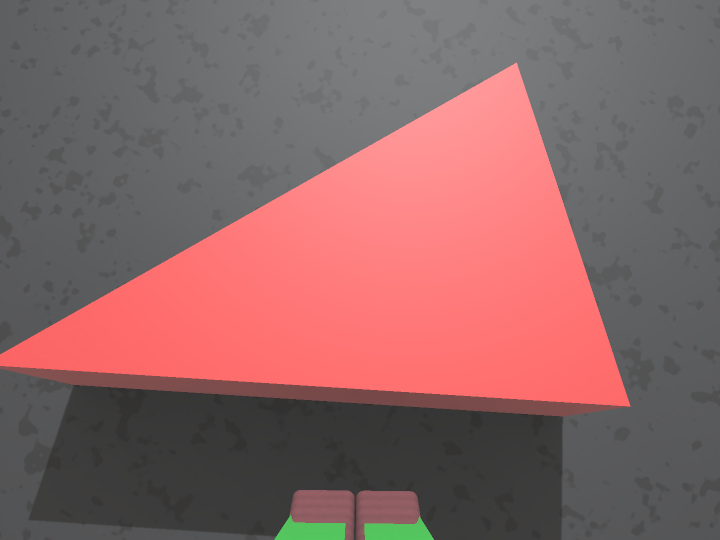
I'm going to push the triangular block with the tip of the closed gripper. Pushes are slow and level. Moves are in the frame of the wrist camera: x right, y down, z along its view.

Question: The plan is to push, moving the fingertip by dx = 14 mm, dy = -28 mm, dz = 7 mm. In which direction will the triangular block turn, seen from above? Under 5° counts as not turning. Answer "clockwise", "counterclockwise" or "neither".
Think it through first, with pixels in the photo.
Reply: The push goes from [355, 514] to [440, 328].
In the photo, it goes mostly up.
The center of mass is at [377, 293].
The push's line passes right of the center of mass.
Pushing up, right of the center of mass, turns it counterclockwise.
Answer: counterclockwise
